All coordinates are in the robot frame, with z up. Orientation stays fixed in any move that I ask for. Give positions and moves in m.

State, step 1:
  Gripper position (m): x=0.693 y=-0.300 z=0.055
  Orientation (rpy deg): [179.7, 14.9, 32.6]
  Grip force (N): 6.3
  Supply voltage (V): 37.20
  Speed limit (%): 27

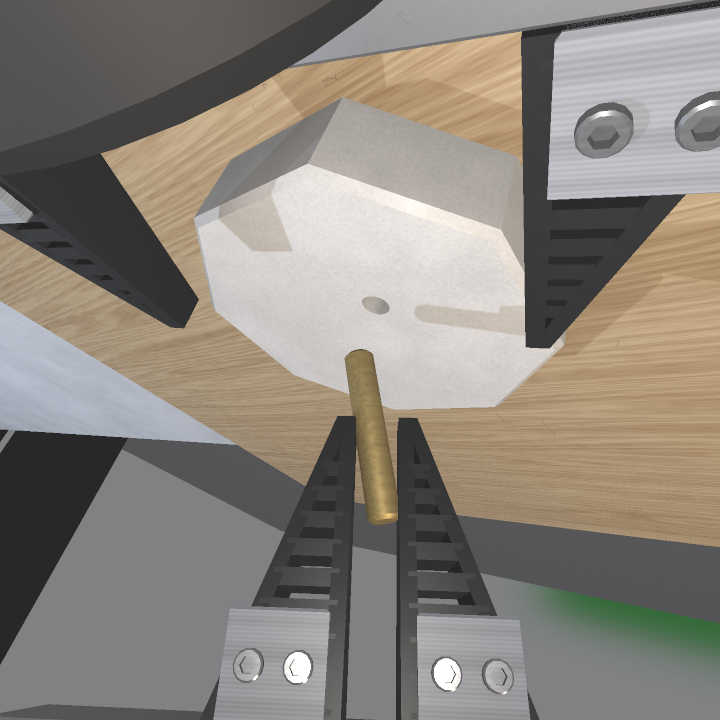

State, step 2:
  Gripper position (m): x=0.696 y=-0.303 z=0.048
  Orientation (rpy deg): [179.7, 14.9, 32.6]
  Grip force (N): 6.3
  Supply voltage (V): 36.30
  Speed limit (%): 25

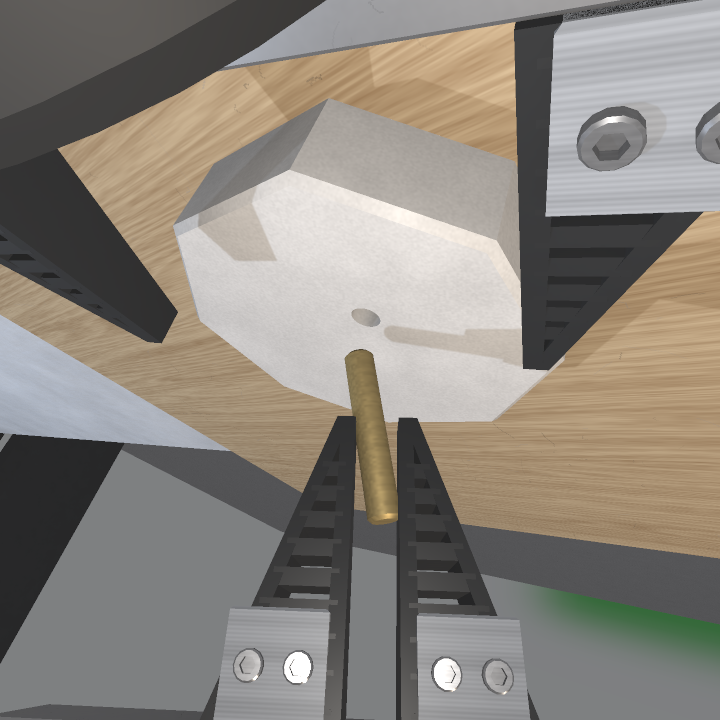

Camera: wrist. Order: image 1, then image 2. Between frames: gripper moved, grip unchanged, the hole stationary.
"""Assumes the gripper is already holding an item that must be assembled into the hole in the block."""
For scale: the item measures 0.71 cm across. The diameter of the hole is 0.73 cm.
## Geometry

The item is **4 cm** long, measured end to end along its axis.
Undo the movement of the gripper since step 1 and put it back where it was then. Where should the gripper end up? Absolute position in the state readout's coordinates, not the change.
x=0.693 y=-0.300 z=0.055

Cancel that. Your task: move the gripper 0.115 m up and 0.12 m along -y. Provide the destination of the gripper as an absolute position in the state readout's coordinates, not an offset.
x=0.696 y=-0.423 z=0.163
